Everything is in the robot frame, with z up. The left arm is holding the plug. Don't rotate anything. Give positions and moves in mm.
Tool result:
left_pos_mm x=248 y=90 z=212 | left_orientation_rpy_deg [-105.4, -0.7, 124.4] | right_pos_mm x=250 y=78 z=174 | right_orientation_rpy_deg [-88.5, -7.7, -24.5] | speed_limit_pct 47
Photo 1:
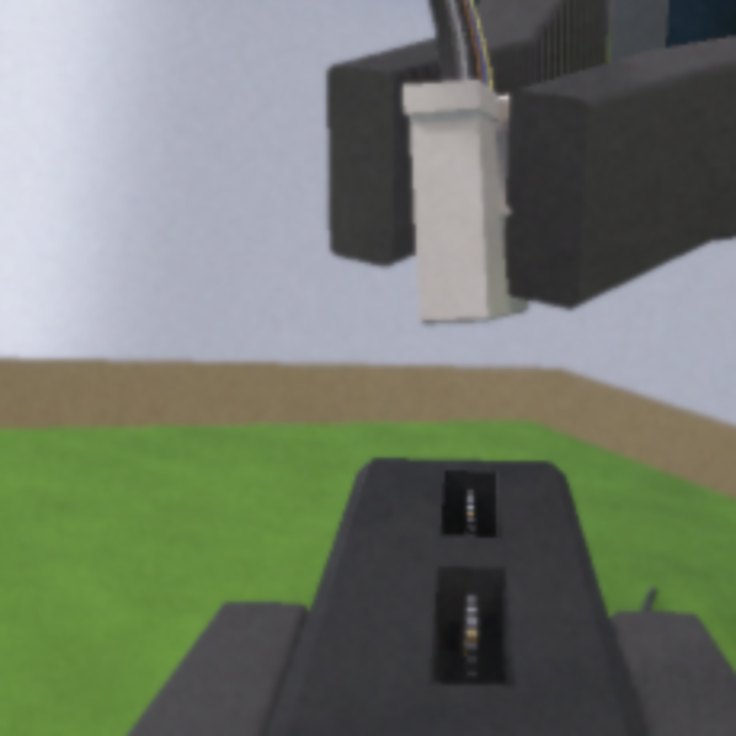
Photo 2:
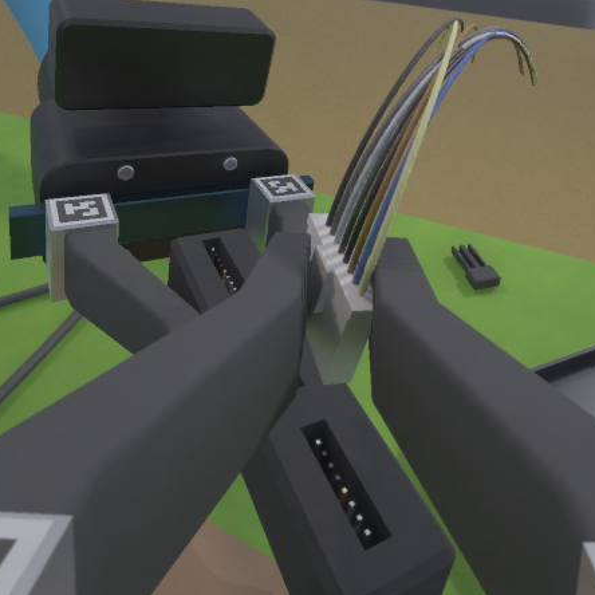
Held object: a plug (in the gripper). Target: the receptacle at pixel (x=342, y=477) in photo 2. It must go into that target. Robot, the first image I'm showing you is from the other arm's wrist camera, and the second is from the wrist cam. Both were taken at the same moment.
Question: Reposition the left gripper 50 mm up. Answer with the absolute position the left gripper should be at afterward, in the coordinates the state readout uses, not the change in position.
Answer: x=248 y=90 z=262
